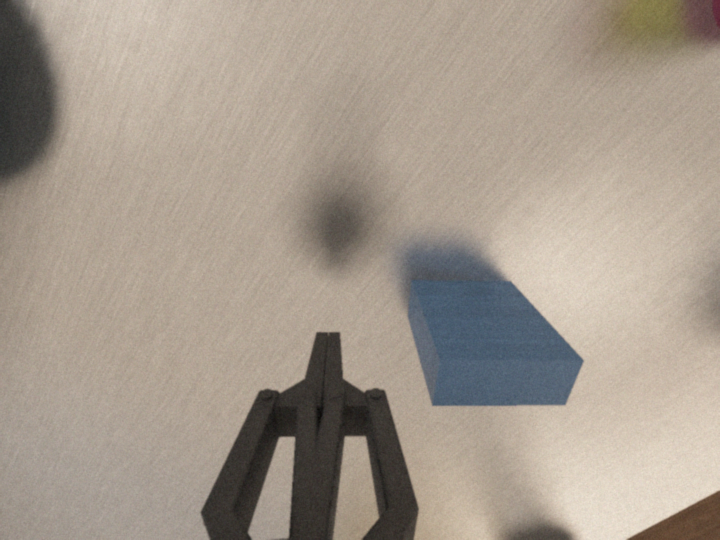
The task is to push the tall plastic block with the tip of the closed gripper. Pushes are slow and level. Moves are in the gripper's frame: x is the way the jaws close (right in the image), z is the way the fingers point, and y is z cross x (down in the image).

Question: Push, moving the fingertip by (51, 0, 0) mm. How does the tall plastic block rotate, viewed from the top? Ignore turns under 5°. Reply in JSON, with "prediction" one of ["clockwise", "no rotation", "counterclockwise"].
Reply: {"prediction": "no rotation"}

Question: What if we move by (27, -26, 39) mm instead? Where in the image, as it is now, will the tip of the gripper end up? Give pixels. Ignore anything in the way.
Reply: (378, 264)

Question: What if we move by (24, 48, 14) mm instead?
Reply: (372, 393)

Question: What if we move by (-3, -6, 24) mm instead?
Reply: (325, 308)

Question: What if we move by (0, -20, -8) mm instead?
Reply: (325, 320)
